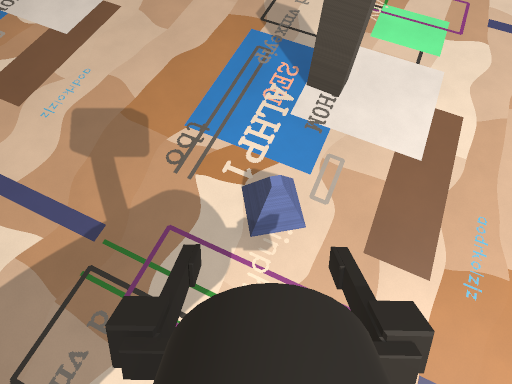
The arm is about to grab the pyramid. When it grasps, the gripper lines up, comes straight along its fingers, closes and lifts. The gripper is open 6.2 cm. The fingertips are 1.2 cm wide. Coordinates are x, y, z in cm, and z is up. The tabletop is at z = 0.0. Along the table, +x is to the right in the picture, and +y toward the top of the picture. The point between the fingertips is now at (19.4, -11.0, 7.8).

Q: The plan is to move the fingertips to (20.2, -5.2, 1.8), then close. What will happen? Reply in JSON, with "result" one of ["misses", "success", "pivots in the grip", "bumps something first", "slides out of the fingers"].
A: {"result": "success"}

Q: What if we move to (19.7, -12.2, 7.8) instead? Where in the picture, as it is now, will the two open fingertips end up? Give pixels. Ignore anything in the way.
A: (206, 279) and (339, 282)

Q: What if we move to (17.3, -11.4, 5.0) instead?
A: (170, 275) and (281, 277)

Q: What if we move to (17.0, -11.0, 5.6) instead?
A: (163, 264) and (277, 266)

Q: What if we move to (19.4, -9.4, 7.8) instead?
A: (203, 223) and (326, 225)

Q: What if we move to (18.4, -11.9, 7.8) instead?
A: (178, 273) and (310, 276)

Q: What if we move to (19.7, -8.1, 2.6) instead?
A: (220, 231) and (313, 233)

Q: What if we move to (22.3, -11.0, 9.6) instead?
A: (262, 243) and (406, 246)
